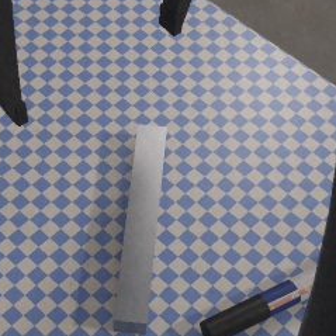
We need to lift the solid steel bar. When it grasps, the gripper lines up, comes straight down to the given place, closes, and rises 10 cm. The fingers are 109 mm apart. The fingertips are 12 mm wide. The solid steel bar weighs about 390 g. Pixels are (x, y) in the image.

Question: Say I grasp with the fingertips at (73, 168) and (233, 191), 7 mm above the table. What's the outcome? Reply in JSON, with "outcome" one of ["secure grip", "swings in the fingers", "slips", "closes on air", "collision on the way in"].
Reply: {"outcome": "secure grip"}
